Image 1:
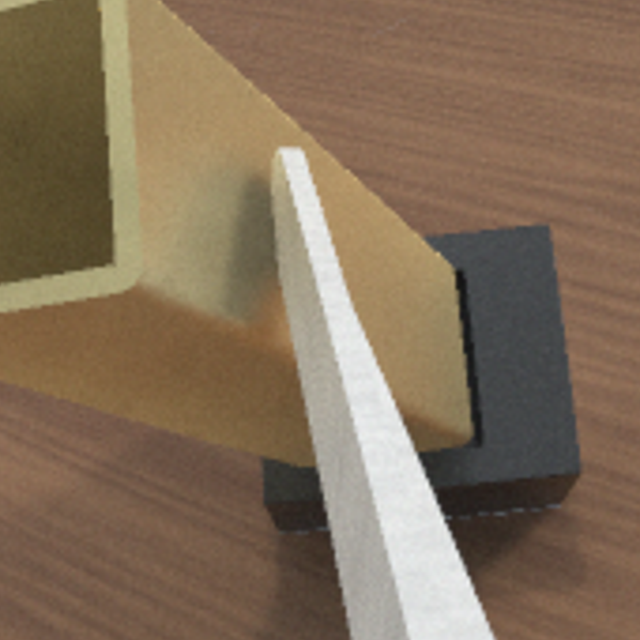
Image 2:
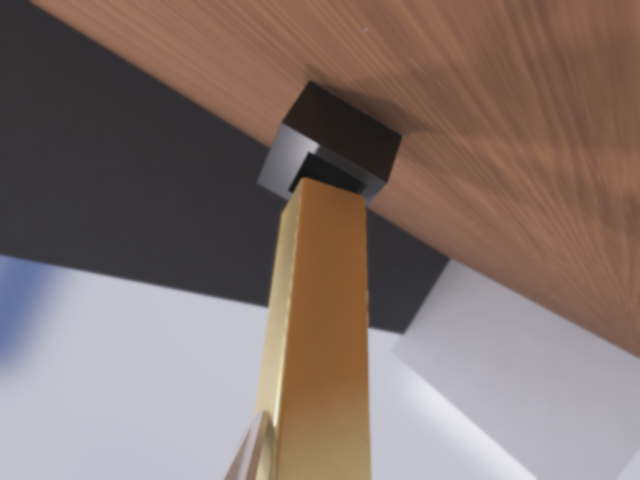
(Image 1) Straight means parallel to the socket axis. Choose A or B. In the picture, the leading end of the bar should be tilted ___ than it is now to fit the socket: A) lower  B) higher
A
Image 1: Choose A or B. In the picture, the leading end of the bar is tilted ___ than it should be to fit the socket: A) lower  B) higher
B
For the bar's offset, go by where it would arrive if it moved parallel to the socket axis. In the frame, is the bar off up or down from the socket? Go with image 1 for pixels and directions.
down
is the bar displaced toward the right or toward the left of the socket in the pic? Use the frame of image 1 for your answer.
toward the left
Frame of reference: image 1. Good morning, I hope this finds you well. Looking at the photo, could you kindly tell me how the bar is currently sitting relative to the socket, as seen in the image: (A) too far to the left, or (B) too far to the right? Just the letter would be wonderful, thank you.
A
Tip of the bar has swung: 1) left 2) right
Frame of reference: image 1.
2
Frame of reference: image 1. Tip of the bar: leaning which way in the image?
Right
